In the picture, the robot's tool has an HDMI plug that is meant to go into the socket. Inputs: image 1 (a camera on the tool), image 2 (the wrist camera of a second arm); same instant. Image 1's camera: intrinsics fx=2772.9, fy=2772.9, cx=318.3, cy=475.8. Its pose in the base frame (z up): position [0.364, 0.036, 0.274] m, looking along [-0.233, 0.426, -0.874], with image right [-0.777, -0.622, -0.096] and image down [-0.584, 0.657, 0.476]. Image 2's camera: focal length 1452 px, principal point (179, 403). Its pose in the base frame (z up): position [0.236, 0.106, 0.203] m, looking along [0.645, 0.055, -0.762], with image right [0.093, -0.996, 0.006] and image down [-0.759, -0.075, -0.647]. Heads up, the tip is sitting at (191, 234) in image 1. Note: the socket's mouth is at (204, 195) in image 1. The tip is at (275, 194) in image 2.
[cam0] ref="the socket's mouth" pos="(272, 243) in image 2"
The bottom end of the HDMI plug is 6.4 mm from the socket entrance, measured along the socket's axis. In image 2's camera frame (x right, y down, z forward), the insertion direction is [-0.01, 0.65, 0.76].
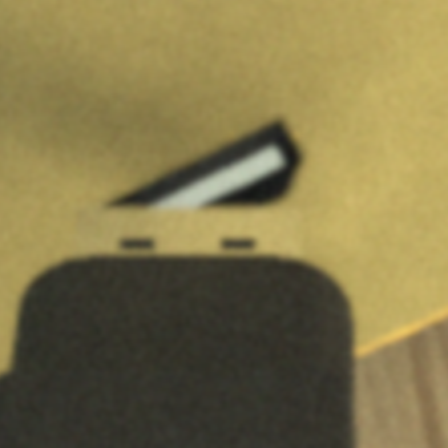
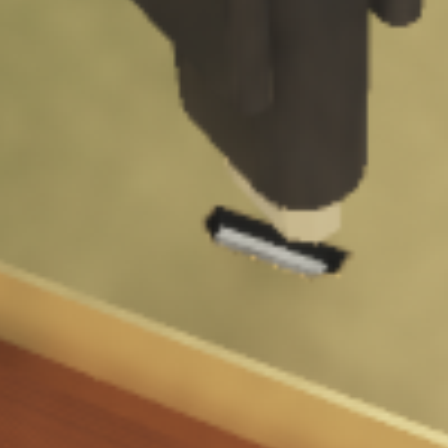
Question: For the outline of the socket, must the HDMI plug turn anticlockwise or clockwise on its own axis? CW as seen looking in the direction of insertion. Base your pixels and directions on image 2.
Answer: anticlockwise
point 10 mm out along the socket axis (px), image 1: (183, 257)
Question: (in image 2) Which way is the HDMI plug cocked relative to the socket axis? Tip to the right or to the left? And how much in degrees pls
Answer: right, 5°
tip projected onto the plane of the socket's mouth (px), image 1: (204, 196)
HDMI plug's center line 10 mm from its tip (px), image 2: (270, 122)
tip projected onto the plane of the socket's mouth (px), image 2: (271, 244)
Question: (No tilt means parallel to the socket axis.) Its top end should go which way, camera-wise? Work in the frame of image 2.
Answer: Away from the camera.
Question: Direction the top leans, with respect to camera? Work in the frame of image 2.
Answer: Toward the camera.
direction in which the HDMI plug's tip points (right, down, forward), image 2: [0.10, 0.49, 0.86]
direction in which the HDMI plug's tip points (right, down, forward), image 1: [0.00, -0.63, 0.77]
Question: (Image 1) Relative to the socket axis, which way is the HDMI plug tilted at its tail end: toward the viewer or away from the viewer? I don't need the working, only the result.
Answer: away
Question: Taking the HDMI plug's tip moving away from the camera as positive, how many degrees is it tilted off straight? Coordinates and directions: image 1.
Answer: -9°
